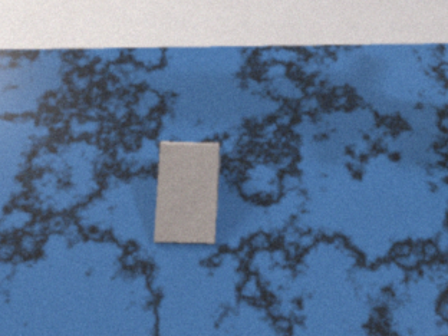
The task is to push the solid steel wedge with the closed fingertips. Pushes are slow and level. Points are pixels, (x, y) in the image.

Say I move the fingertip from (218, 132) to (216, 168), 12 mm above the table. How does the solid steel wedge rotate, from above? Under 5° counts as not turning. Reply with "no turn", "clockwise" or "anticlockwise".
clockwise
